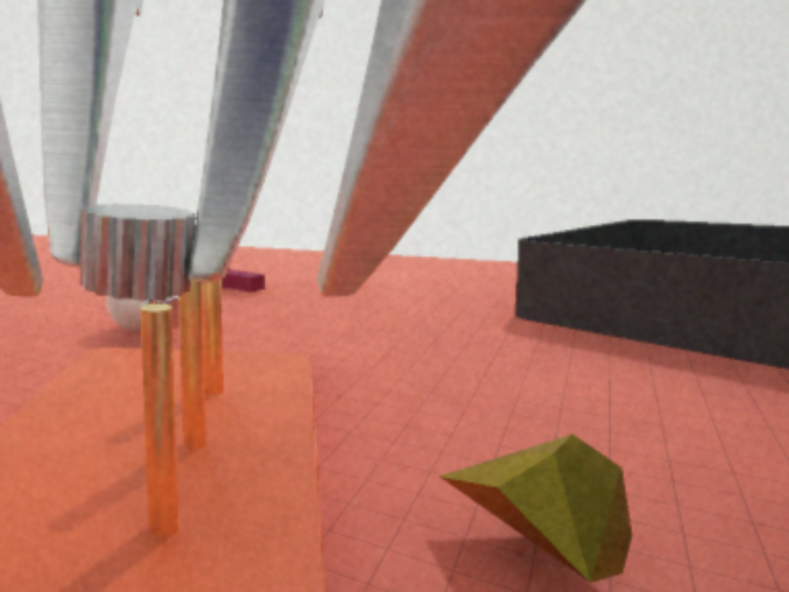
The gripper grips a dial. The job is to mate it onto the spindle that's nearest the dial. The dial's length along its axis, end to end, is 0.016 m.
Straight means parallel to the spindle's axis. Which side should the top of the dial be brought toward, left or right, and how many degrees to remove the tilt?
Left, 5°
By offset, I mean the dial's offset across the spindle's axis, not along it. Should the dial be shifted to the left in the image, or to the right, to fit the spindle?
It should be shifted to the right.
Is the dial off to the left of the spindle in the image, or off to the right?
It's off to the left.
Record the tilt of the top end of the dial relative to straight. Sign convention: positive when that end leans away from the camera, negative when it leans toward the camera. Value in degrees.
-4°
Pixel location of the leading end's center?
x=136, y=285
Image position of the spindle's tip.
x=155, y=307
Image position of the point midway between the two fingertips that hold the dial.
x=134, y=272
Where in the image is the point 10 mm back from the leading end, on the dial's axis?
x=137, y=240
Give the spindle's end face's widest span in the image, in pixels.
32
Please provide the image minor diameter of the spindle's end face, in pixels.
7
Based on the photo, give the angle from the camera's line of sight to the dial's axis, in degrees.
75
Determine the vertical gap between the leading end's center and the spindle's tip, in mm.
5
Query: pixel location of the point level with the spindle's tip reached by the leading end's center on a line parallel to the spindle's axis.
x=136, y=306
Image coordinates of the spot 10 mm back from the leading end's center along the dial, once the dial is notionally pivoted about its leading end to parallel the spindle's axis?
x=134, y=239
